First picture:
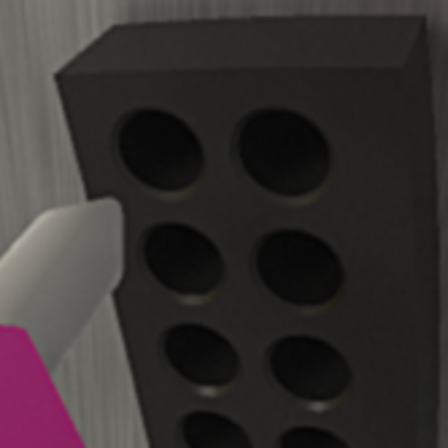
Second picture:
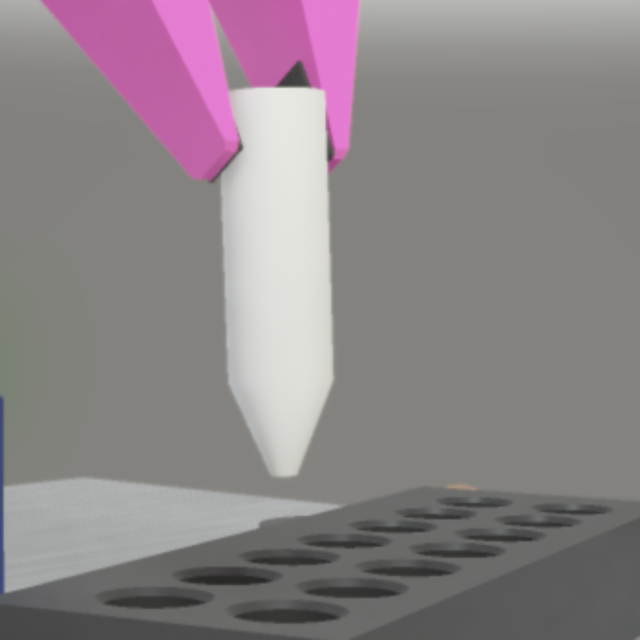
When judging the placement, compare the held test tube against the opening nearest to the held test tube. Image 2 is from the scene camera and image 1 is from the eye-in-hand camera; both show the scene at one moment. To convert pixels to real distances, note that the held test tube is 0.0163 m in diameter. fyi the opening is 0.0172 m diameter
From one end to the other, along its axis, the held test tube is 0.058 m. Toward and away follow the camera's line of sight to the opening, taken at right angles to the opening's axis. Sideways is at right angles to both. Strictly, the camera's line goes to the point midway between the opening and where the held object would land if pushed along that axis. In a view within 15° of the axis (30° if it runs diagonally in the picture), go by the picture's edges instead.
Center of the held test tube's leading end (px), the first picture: (110, 208)
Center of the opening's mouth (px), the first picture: (157, 155)
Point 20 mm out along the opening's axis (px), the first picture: (113, 207)
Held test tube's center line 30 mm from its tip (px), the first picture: (32, 308)
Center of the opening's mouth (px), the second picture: (286, 611)
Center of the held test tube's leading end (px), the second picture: (284, 474)
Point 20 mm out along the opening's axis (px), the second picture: (288, 484)
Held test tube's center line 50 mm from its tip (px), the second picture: (273, 149)
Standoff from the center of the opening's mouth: 21.6 mm
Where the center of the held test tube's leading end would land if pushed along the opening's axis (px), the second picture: (282, 611)
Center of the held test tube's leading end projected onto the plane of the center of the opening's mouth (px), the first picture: (158, 151)

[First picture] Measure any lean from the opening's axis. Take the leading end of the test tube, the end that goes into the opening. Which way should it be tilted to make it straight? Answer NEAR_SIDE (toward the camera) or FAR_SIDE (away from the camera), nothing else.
NEAR_SIDE

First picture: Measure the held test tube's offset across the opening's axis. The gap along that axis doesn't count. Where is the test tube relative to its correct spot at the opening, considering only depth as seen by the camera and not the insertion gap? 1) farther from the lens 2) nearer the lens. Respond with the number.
2
